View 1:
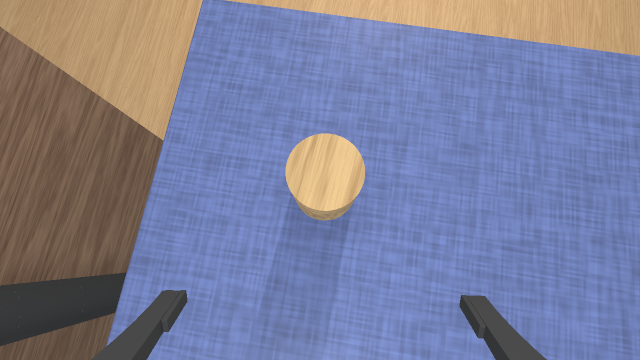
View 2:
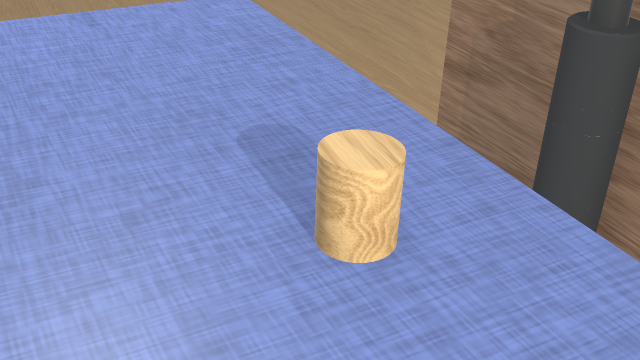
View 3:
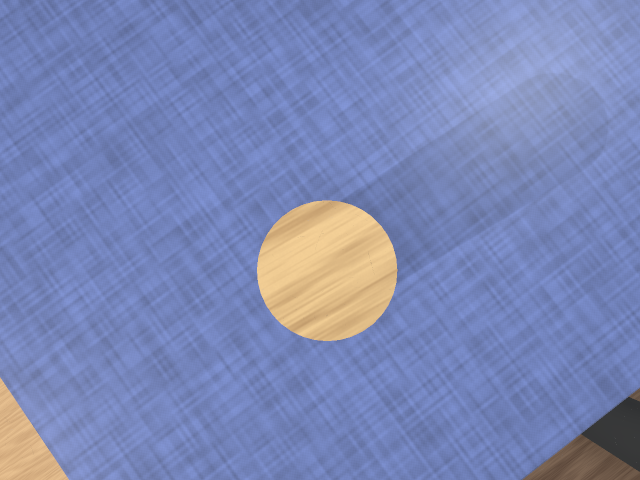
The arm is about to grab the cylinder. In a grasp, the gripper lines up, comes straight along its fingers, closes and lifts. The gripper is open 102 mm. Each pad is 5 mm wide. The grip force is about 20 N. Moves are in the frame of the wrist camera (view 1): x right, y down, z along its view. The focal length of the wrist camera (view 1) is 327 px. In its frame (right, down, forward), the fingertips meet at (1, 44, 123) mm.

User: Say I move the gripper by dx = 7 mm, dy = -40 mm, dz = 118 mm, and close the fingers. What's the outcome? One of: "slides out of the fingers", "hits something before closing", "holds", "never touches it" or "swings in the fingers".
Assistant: holds
